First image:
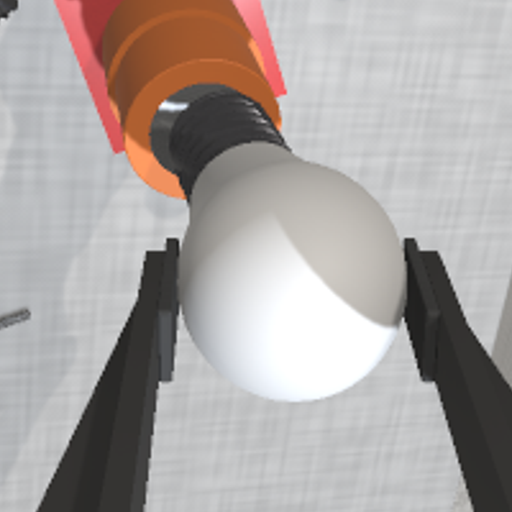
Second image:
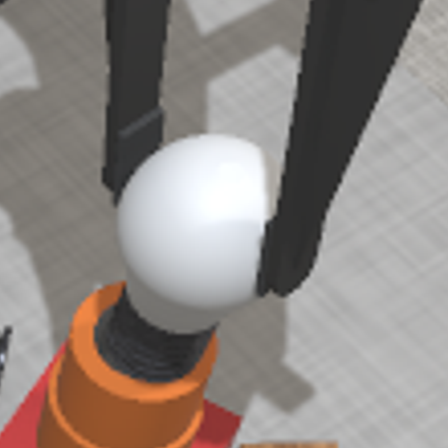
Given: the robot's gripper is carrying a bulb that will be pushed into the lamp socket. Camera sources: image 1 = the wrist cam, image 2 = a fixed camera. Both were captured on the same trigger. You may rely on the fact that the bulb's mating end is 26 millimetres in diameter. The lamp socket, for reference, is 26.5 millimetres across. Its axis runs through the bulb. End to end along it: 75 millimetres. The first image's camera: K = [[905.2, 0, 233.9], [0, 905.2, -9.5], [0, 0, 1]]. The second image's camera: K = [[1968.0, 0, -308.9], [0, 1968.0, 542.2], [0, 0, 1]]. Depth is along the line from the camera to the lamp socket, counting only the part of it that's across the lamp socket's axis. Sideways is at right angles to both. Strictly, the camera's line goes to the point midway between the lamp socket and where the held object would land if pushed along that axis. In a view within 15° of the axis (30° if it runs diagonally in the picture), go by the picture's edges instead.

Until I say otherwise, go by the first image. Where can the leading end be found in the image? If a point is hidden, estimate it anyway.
(218, 136)

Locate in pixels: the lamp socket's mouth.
(203, 132)

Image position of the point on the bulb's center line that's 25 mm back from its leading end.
(248, 193)

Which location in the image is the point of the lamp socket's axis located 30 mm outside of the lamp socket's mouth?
(227, 202)

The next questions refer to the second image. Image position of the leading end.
(153, 343)

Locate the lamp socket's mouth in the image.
(144, 338)

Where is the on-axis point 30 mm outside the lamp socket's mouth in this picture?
(165, 270)

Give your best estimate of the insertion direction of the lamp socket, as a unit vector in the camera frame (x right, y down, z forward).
[0.02, 0.48, 0.88]

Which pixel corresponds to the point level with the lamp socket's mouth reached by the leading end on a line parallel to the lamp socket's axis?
(151, 347)

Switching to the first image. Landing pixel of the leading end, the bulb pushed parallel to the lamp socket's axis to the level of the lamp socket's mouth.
(217, 132)

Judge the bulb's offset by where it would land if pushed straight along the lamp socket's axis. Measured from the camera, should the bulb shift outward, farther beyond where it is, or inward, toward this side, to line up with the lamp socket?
Inward

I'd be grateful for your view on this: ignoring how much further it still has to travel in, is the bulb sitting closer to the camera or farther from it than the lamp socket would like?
farther

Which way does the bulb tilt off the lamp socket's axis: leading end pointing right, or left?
Left

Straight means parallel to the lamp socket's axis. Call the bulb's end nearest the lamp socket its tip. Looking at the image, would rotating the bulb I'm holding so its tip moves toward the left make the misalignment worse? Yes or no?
Yes

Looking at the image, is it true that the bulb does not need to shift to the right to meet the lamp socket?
Yes

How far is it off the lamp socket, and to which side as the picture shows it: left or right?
3 mm to the right

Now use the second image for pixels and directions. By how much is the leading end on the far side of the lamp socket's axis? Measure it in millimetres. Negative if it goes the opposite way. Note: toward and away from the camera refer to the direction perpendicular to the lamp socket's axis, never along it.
-2
